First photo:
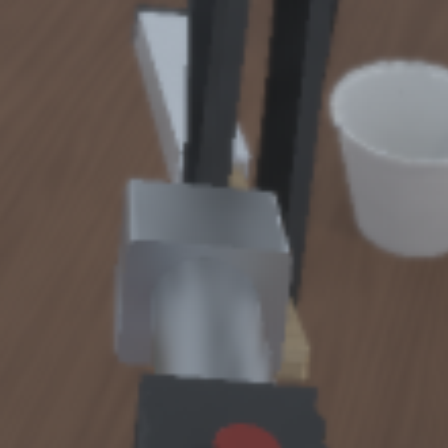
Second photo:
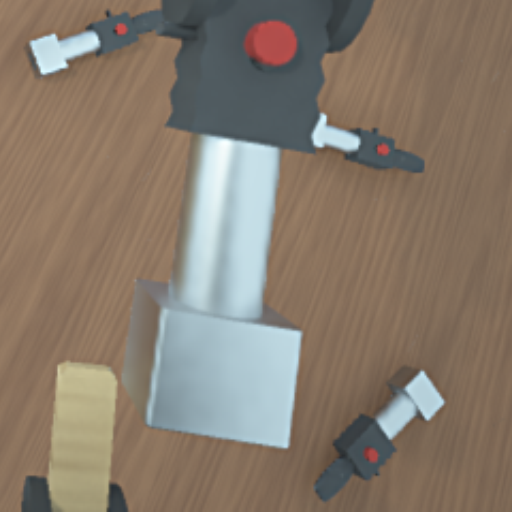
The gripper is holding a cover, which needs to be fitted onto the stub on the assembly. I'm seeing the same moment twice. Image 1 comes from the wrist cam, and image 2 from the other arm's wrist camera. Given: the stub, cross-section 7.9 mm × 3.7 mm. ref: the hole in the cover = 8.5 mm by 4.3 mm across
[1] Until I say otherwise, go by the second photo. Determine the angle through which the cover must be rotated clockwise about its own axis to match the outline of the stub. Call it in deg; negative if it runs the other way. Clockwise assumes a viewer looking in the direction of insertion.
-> 2

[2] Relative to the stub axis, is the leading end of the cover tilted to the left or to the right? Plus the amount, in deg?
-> left, 4 degrees

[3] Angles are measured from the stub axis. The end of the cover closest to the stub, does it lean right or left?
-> It leans left.

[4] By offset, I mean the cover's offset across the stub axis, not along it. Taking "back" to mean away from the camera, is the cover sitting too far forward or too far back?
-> too far forward

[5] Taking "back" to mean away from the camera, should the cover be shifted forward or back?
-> back

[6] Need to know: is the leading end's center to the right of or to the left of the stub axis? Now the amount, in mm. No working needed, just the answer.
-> right, 14.8 mm

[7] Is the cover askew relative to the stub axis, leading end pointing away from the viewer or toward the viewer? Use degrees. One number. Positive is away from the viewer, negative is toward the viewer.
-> -1

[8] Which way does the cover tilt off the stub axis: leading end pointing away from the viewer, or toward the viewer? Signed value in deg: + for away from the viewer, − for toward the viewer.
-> -1

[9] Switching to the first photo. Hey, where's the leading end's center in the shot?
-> (195, 240)

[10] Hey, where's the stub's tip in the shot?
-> (276, 368)

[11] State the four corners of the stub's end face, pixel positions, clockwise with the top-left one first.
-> (251, 358), (303, 362), (301, 378), (249, 374)

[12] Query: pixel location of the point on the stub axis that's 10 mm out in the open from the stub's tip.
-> (295, 426)

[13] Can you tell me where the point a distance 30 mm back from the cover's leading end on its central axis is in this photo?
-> (219, 412)

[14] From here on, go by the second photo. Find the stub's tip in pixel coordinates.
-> (87, 366)

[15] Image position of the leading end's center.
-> (199, 413)

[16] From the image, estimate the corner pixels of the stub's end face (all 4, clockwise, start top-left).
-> (65, 361), (107, 365), (109, 370), (67, 366)

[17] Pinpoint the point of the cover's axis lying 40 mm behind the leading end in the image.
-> (242, 90)

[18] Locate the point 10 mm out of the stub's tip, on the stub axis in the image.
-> (93, 293)

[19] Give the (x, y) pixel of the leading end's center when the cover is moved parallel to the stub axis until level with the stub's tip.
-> (198, 421)

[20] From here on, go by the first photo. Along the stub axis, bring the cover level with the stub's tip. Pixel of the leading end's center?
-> (194, 236)

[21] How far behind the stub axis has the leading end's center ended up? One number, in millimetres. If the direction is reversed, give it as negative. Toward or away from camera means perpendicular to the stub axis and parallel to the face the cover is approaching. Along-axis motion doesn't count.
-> -17.9

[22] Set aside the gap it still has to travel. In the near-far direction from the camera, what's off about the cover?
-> It's too near the camera.

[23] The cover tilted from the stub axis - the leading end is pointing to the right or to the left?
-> right

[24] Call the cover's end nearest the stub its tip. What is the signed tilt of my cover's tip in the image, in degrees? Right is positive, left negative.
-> 4°
